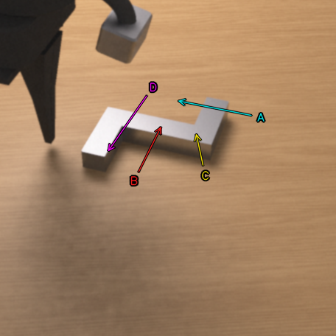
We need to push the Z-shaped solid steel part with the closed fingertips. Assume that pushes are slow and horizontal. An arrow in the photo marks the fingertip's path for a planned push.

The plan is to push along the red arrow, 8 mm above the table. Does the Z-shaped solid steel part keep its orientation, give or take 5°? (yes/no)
yes

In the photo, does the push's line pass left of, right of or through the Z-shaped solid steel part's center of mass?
Through it

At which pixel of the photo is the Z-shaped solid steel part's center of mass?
[158, 133]
